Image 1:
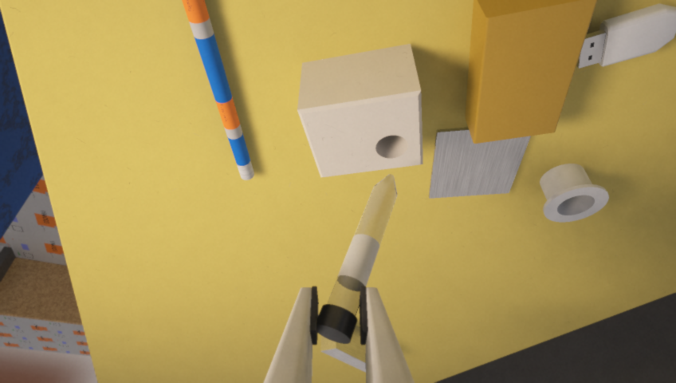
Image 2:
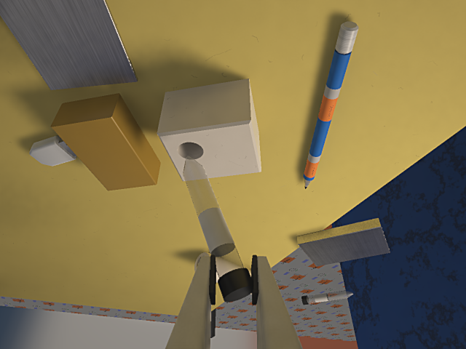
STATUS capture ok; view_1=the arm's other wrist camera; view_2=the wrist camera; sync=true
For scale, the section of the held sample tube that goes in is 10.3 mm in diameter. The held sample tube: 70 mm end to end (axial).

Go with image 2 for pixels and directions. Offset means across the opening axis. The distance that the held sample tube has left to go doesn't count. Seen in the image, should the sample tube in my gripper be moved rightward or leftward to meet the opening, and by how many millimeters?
Rightward, 0.7 mm
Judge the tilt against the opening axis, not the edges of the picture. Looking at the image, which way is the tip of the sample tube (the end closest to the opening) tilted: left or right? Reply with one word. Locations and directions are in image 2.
left
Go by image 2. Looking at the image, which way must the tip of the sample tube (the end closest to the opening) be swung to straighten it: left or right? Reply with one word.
right
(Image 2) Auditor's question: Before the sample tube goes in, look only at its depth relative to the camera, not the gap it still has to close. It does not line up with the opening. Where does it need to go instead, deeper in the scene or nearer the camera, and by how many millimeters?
Deeper in the scene, 6.8 mm
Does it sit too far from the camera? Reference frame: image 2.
No.
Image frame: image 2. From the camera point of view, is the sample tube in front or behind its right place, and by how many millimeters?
In front, 6.8 mm
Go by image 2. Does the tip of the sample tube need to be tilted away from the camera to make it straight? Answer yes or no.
no
